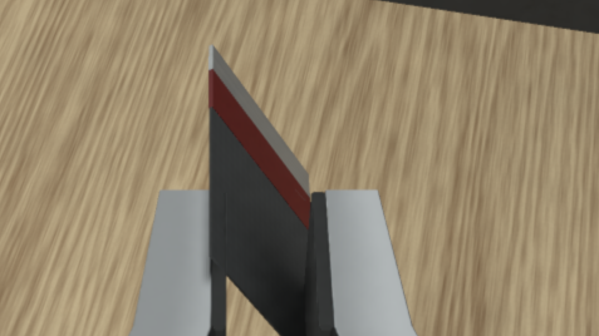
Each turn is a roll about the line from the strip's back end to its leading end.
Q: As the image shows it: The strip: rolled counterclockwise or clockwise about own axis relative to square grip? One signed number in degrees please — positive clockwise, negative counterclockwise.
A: -28.3

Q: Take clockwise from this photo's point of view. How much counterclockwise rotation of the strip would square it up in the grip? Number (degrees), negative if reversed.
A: -28.3

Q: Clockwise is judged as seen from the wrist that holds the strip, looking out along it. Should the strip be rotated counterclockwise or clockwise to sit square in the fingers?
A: Clockwise
